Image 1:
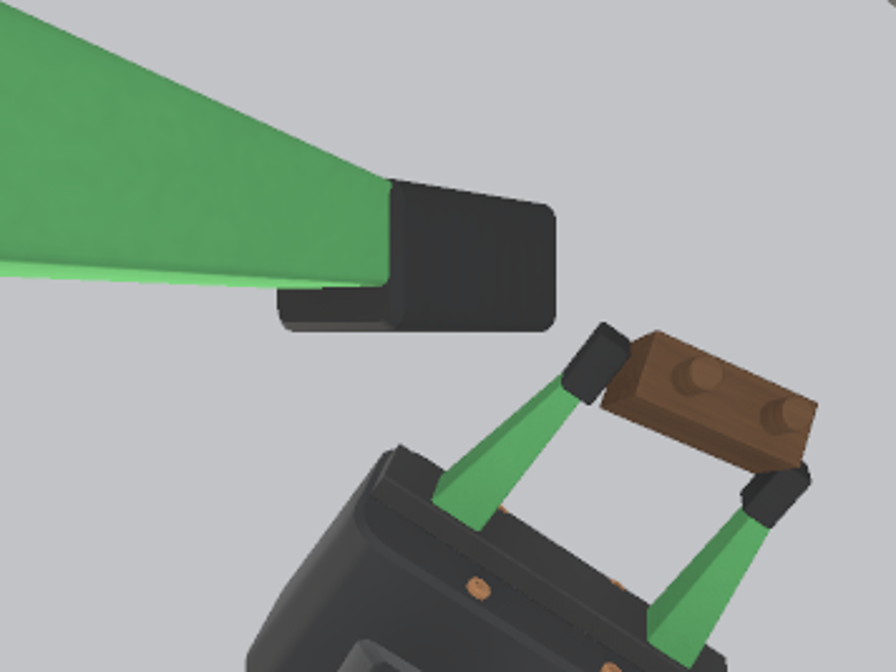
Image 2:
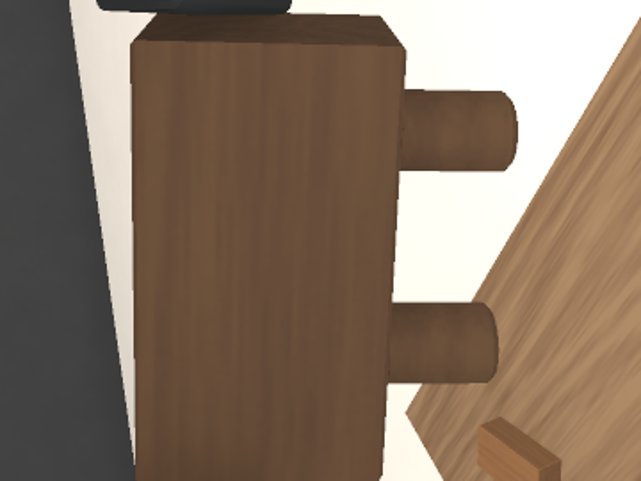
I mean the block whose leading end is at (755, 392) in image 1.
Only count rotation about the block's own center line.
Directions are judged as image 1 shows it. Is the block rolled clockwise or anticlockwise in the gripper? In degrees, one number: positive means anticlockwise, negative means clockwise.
12
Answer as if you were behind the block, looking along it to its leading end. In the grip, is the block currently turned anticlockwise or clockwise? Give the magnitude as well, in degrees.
clockwise, 12°
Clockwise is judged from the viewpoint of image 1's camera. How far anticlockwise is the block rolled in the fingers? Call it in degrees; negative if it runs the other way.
12
